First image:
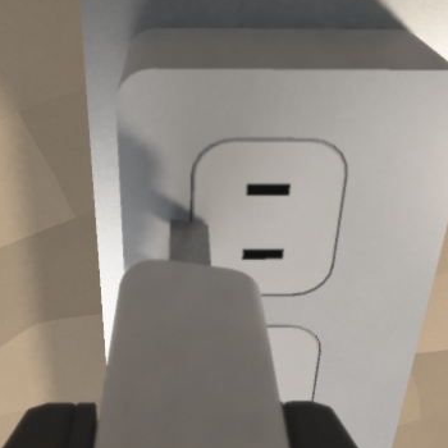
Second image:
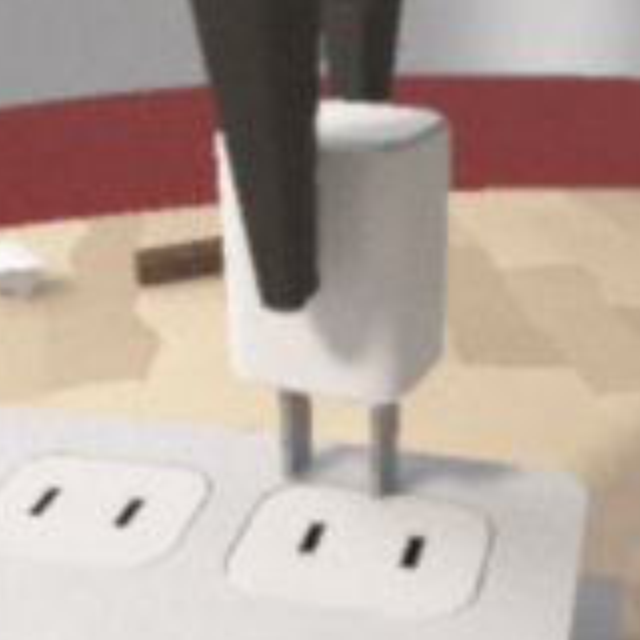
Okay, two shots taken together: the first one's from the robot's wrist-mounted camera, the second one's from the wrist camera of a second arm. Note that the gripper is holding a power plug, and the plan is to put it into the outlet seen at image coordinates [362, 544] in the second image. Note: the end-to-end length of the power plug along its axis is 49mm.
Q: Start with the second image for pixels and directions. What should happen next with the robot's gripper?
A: Twist the power plug 10° counterclockwise, as seen from its rear end. Shift the power plug 3 mm right and 15 mm towards the camera. Then guide it straight in.
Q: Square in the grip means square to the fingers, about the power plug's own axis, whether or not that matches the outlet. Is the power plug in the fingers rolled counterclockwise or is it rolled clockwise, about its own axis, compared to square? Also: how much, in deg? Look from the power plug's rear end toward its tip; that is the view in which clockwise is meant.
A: Clockwise, 10°
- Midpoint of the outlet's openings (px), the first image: [265, 222]
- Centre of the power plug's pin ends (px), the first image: [181, 255]
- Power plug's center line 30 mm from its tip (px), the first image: [182, 397]
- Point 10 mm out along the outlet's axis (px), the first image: [273, 259]
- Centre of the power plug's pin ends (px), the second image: [340, 479]
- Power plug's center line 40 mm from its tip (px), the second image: [336, 189]
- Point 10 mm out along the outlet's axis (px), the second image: [361, 475]
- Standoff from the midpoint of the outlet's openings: 0 mm
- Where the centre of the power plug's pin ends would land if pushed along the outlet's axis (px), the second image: [340, 480]
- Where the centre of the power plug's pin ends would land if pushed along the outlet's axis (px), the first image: [181, 254]
